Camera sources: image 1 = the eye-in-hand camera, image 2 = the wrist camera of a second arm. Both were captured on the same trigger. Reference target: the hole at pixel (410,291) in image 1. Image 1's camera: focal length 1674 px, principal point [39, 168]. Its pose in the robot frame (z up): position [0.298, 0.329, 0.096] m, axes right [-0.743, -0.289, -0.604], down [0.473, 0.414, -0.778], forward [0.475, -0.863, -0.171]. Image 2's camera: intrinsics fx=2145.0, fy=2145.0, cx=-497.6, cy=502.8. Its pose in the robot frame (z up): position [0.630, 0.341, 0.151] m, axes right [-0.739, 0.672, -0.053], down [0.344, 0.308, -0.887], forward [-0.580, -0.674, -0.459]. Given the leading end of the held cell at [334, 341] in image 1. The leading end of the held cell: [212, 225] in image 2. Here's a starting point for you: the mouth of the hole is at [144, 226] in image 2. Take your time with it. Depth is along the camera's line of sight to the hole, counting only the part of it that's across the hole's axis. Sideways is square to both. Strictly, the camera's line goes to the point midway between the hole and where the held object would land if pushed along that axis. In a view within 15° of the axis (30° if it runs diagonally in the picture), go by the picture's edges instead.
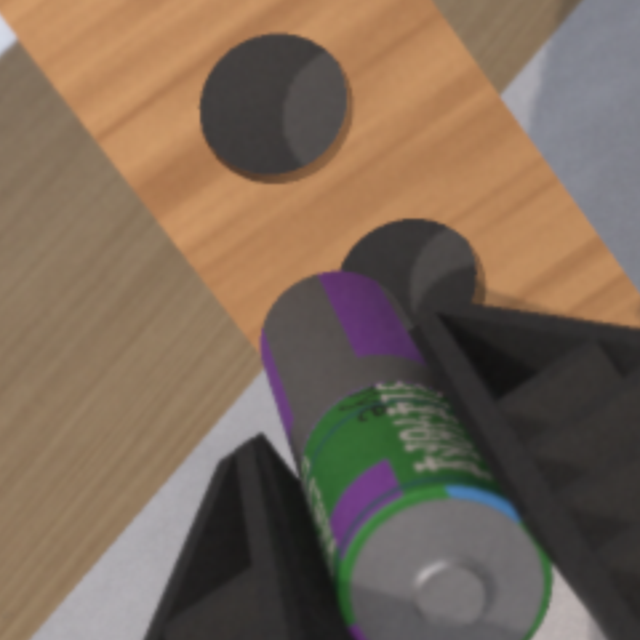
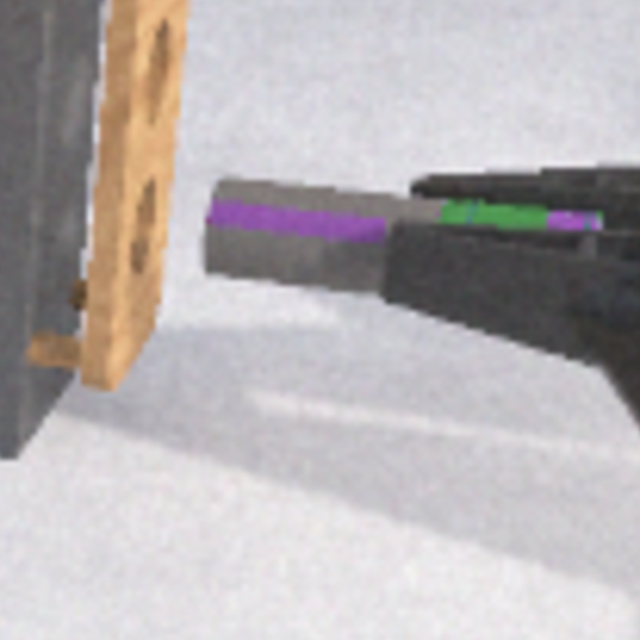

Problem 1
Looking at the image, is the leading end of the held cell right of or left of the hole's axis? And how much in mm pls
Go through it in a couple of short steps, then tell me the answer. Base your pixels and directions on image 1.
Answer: Leading end at [334, 341], hole at [410, 291]
Gap along the axis ≈ 11.3 mm
Pushed straight in, it lands at [317, 304]
Its miss has a component of 88.1 px left
Scale that way ≈ 9.87 px/mm
Offset = 88.1 / 9.87 = 8.9 mm
Final answer: 8.9 mm left
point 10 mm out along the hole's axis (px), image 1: [430, 322]
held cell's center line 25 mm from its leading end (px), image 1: [380, 442]
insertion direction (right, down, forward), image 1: [0.02, -0.23, 0.97]
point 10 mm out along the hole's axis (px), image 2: [212, 234]
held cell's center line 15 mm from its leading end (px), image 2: [320, 238]
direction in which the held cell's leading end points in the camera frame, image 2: [-0.88, -0.17, 0.44]
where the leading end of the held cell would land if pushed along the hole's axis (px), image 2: [133, 216]
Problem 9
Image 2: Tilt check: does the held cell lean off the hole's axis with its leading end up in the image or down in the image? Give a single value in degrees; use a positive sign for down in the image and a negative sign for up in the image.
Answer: 0
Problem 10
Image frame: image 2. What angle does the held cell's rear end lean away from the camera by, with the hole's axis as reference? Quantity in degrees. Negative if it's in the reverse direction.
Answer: 0
